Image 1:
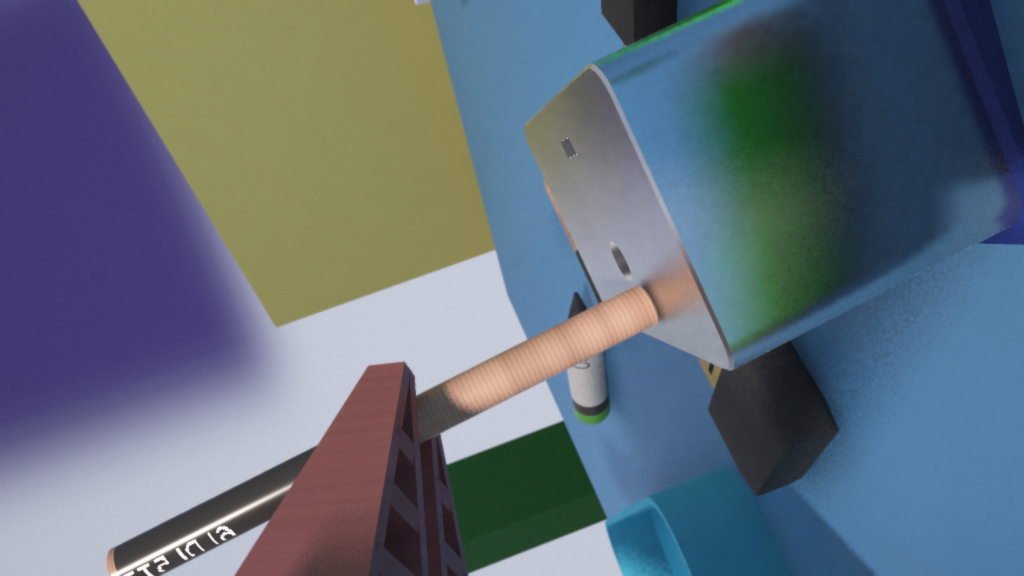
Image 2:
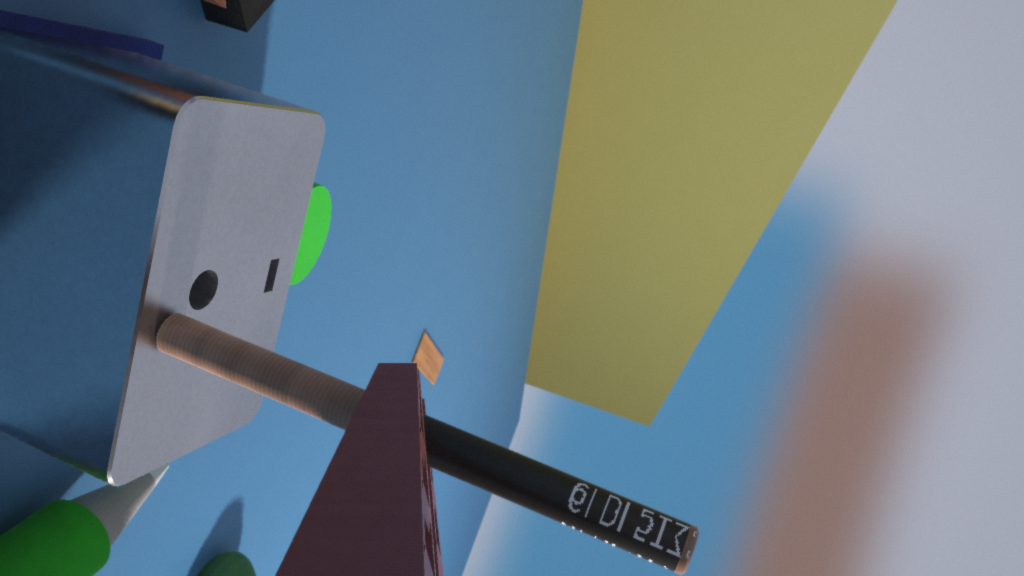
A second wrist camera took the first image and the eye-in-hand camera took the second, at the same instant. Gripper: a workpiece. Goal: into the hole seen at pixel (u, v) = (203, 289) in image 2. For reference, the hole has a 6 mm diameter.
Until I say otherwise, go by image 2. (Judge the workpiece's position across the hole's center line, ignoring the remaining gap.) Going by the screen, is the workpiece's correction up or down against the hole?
The correction is up on the screen.

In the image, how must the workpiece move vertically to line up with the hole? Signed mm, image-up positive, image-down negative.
+7 mm

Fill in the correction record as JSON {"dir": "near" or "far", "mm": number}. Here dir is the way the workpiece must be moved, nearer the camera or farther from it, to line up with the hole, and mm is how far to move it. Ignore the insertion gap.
{"dir": "far", "mm": 3}

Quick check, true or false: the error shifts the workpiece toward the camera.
True

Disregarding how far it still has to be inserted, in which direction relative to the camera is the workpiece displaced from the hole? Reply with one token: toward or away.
toward
